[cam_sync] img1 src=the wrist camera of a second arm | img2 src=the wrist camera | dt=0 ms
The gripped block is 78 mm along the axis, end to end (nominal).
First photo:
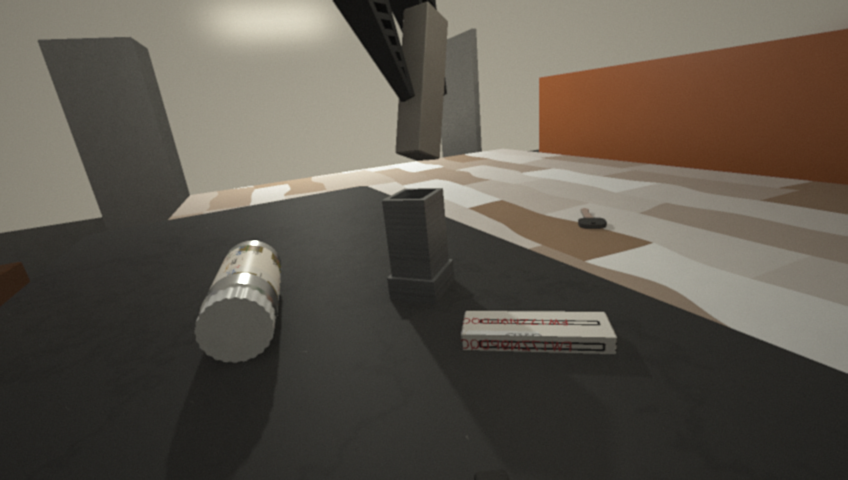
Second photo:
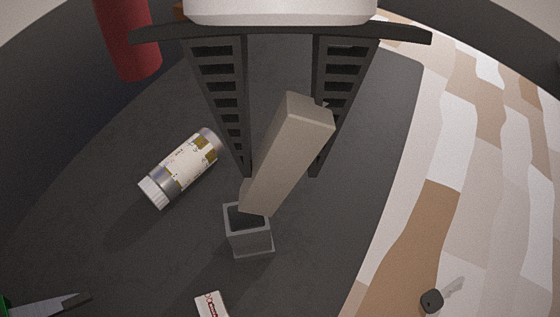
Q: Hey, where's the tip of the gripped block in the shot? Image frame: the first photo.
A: (417, 156)
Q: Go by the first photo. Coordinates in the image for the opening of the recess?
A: (413, 193)
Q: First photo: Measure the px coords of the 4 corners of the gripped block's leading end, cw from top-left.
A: (396, 154), (418, 151), (438, 159), (417, 161)
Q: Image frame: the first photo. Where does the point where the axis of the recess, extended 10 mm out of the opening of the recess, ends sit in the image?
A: (411, 175)
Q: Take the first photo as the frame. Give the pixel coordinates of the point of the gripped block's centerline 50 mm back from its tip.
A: (423, 65)
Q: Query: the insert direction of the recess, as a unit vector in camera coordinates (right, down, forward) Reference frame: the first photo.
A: [0.09, 0.94, 0.32]
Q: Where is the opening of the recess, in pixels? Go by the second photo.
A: (245, 216)
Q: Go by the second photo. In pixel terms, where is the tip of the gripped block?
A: (255, 203)
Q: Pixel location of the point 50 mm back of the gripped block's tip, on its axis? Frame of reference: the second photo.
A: (285, 151)
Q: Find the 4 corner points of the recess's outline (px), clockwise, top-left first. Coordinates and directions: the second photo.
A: (226, 206), (260, 200), (265, 226), (229, 232)
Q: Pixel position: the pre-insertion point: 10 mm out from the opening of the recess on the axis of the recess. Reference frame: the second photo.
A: (243, 209)
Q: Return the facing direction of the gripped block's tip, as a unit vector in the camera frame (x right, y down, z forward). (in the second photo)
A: [-0.35, 0.60, 0.72]
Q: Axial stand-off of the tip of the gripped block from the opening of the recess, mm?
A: 19 mm
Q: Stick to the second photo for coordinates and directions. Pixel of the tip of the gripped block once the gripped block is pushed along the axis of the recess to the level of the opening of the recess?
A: (257, 216)
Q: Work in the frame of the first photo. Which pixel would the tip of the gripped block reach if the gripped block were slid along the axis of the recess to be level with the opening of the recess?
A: (421, 190)
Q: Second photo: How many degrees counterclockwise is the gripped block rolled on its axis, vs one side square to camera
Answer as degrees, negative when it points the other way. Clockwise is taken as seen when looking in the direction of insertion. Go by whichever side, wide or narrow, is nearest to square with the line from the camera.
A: +24
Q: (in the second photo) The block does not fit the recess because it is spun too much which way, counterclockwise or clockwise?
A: clockwise
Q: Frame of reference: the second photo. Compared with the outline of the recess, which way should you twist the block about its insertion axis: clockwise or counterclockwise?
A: Twist it counterclockwise.
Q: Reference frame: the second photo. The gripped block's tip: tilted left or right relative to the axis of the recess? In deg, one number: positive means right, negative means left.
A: -21
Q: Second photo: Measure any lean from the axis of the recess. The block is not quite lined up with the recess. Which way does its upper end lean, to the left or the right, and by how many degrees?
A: To the right, 21°
